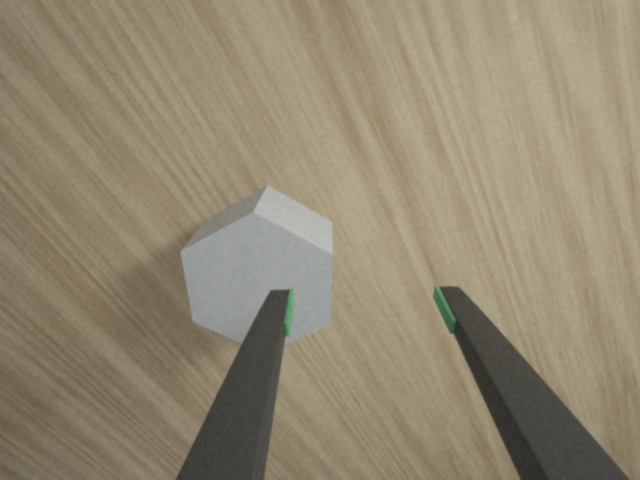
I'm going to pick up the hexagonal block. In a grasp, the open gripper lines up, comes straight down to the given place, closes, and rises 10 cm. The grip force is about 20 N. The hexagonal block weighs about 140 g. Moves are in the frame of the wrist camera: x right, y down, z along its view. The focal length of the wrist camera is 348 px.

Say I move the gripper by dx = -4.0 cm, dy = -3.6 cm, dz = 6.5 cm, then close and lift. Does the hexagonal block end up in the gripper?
No.

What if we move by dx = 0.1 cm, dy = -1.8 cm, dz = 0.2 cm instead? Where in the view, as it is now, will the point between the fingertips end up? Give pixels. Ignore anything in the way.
(365, 237)

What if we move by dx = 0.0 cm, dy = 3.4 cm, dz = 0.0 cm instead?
(363, 398)

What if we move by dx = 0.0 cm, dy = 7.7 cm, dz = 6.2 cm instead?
(348, 426)

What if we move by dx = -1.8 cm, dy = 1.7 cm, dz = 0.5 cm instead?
(307, 341)
